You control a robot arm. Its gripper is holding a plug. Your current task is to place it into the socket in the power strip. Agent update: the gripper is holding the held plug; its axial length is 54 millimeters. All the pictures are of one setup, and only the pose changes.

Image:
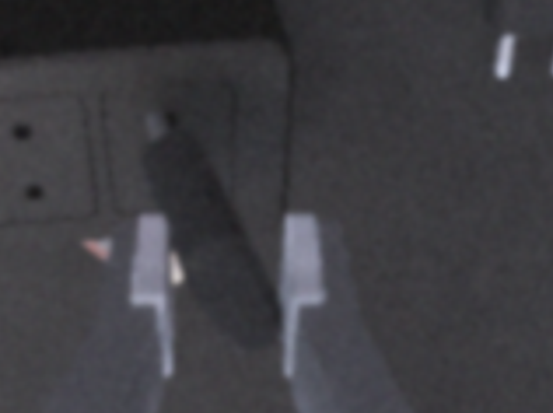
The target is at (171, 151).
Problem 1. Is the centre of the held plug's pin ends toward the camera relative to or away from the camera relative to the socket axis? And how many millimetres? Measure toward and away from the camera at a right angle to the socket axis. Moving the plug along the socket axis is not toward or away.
toward, 4.1 mm

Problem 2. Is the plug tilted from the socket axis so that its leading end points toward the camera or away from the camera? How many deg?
away, 1.6°

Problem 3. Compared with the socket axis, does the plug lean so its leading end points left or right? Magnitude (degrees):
left, 11.4°

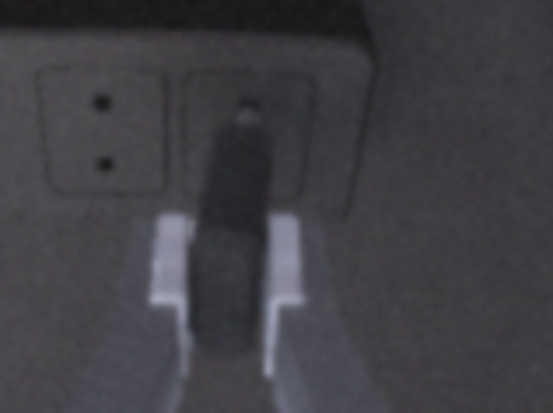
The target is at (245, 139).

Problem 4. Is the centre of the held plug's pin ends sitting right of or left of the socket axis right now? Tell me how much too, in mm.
0.0 mm

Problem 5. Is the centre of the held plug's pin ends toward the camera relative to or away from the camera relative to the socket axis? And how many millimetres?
toward, 2.6 mm

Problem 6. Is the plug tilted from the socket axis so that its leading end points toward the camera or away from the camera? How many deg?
away, 3.3°

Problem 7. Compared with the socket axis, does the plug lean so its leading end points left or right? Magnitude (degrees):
right, 5.5°

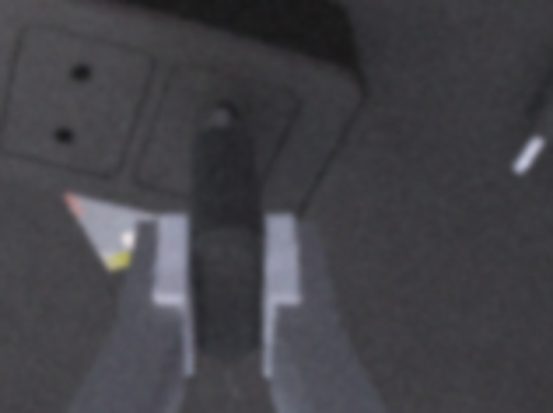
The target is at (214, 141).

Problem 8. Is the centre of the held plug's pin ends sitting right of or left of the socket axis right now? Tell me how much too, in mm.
right, 1.7 mm

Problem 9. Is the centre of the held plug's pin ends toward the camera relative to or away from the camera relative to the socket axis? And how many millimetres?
away, 0.7 mm

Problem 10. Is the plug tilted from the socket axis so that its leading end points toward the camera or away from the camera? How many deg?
away, 5.6°

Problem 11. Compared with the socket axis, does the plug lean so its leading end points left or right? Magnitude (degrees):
left, 1.8°

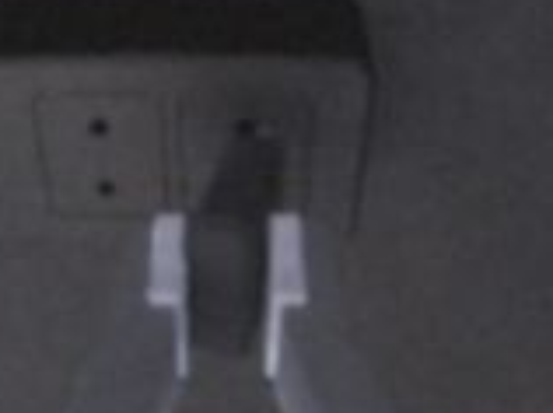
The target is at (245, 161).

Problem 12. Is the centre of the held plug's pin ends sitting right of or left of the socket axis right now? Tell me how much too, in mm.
right, 5.0 mm

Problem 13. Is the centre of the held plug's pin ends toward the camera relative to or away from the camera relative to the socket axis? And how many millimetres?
away, 0.1 mm

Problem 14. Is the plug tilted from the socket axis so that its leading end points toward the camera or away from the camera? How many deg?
away, 11.5°

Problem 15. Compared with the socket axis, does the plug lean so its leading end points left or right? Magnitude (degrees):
right, 9.7°

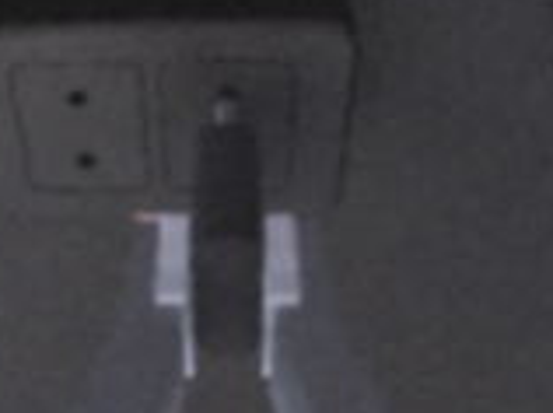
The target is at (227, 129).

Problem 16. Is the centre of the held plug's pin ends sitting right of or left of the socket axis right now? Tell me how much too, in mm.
0.0 mm

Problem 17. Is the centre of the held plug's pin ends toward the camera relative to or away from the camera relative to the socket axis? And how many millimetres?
0.0 mm

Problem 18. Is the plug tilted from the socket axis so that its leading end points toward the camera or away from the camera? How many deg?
0.0°

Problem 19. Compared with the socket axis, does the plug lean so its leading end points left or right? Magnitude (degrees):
0.0°

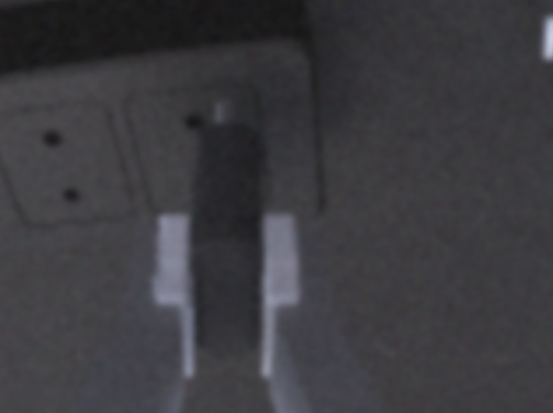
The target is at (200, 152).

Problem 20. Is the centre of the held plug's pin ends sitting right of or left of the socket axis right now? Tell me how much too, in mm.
right, 6.5 mm

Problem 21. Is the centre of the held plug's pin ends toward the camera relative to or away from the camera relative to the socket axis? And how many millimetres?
toward, 7.0 mm

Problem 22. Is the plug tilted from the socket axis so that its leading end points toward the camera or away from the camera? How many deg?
away, 1.6°

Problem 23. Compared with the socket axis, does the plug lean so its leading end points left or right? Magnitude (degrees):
right, 0.6°

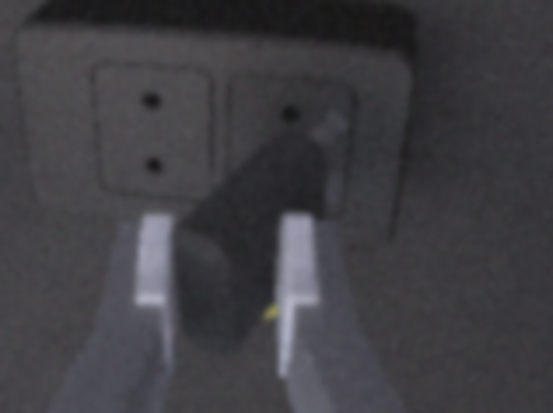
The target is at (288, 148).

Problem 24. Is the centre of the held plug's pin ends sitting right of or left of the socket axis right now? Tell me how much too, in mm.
right, 11.5 mm

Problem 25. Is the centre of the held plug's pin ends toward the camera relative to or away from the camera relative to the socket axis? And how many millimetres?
toward, 9.7 mm

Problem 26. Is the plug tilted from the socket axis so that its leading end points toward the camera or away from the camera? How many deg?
toward, 13.3°

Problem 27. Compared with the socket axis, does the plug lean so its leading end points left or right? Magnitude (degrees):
right, 22.8°

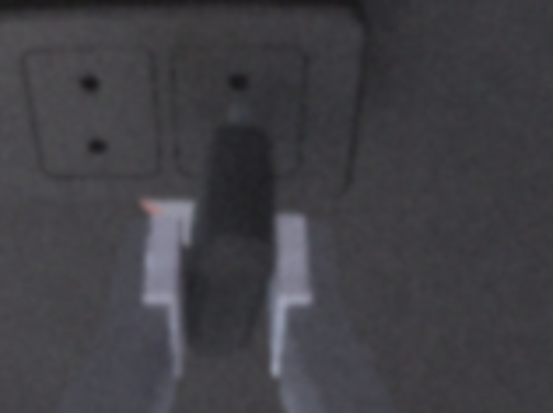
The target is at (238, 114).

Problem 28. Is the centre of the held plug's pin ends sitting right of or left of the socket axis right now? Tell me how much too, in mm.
left, 1.9 mm

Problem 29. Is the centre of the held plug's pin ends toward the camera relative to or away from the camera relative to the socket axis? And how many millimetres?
away, 3.3 mm

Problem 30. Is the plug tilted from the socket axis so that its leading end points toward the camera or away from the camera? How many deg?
away, 2.0°

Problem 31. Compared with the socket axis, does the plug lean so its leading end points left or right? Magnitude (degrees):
right, 1.0°
